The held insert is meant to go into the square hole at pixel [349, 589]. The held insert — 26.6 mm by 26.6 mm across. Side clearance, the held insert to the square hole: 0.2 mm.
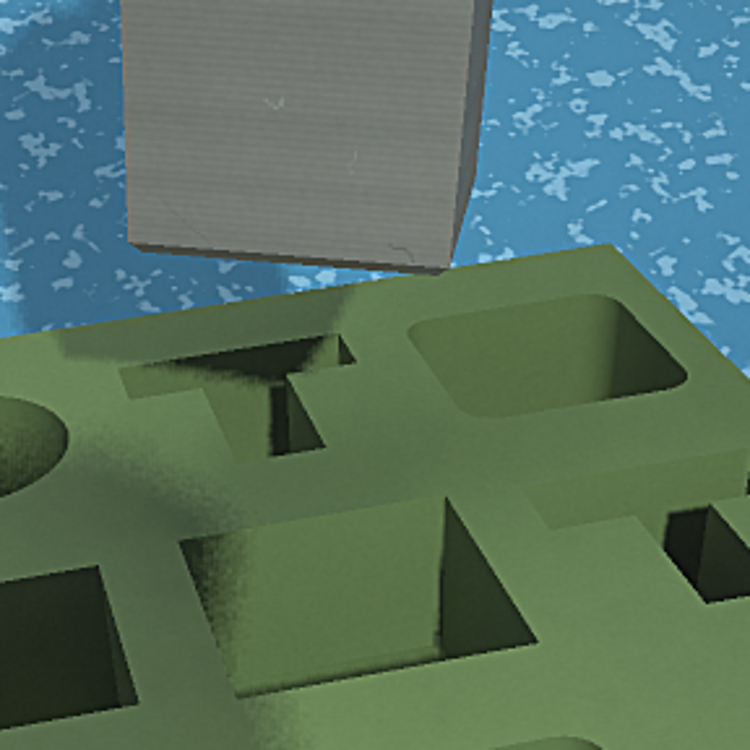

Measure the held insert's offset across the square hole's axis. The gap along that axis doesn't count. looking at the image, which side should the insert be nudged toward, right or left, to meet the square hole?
right

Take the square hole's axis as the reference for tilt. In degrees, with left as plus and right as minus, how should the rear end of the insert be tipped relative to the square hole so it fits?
+5°

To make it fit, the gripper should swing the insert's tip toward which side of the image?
Right

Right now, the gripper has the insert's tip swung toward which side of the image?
Left

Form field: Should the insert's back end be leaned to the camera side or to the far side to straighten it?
The back end should be leaned 5° to the camera side.

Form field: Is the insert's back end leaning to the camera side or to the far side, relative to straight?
The back end leans 5° to the far side.

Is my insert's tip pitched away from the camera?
No.

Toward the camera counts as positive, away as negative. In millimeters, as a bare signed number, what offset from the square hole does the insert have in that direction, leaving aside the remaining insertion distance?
-17.9

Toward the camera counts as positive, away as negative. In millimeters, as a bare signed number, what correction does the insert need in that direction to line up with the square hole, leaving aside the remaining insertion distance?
17.9
